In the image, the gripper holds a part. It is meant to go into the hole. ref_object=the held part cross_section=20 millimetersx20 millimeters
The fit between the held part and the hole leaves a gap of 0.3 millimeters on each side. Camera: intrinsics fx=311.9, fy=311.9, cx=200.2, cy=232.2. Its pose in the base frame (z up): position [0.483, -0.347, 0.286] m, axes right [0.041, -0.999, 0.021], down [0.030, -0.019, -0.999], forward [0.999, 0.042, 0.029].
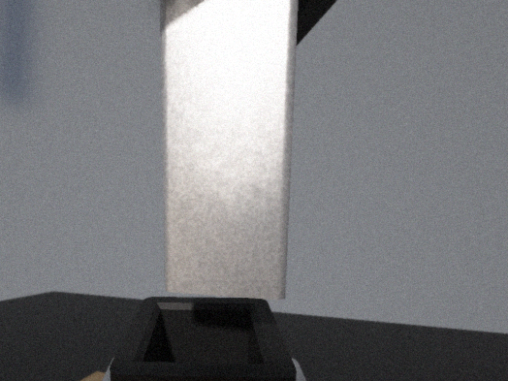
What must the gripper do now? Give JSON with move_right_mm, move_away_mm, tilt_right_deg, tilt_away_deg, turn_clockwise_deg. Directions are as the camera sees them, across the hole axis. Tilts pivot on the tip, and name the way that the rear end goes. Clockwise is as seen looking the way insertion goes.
{"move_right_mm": -4.8, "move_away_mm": 0.0, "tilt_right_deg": 0, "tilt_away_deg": -3, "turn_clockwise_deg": -10}
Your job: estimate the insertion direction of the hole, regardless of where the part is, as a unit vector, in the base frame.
[0.23, -0.01, -0.97]
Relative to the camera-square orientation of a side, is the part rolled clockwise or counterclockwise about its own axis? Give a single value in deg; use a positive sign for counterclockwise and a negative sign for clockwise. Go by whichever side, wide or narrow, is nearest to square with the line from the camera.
-6
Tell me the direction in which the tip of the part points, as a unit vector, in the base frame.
[0.18, -0.01, -0.98]
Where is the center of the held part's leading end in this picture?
(228, 277)
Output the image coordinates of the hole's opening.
(203, 327)
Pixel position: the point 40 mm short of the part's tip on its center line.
(232, 53)
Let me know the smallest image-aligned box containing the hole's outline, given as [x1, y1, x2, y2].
[141, 304, 264, 359]
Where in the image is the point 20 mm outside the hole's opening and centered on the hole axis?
(204, 229)
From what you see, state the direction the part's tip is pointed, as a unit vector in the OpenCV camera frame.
[0.00, 0.99, 0.15]
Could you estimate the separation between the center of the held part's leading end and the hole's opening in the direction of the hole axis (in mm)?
11 mm
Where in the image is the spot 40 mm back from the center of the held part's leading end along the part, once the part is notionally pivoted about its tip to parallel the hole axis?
(233, 48)
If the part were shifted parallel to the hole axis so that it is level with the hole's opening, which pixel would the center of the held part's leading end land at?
(227, 328)
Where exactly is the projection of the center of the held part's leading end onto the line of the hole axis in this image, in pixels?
(204, 277)
